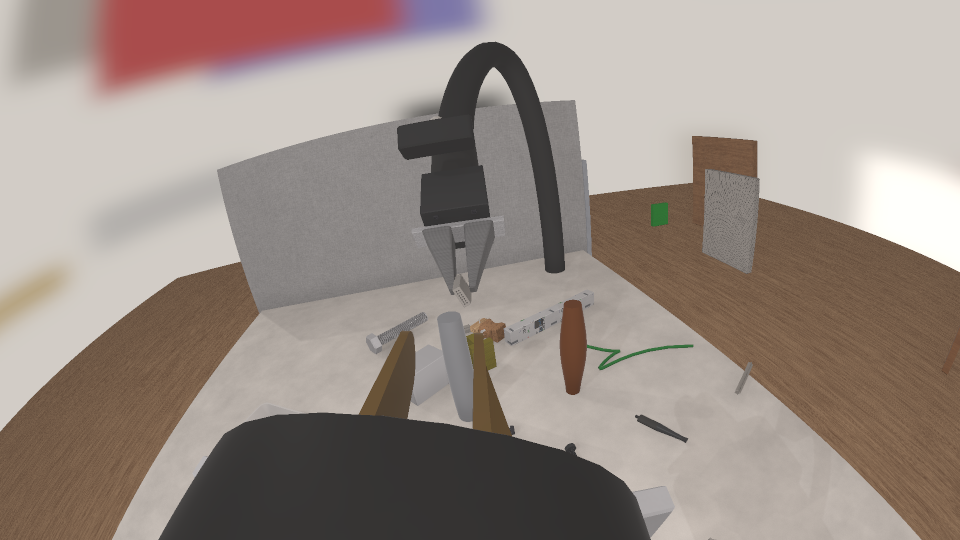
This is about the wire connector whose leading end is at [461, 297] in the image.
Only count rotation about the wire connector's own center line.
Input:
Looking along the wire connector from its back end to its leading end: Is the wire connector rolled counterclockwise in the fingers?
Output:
no

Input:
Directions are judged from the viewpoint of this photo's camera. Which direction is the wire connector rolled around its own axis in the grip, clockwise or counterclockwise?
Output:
counterclockwise

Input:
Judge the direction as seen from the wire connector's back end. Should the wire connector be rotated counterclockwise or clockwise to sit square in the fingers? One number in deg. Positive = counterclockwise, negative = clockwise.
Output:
23

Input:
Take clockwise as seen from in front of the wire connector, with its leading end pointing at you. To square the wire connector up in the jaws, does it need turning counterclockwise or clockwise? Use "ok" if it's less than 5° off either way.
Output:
clockwise
